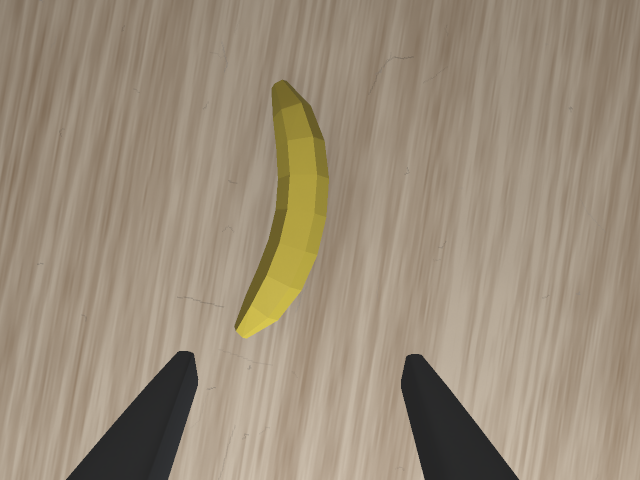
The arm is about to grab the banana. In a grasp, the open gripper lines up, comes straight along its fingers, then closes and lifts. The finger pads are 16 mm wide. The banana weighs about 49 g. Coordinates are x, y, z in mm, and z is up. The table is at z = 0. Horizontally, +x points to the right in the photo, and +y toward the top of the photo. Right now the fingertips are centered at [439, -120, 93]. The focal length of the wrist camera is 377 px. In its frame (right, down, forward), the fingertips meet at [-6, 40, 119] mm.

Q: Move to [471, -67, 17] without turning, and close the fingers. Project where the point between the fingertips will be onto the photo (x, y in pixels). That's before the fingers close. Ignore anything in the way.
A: [362, 216]

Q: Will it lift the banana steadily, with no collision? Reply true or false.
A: false
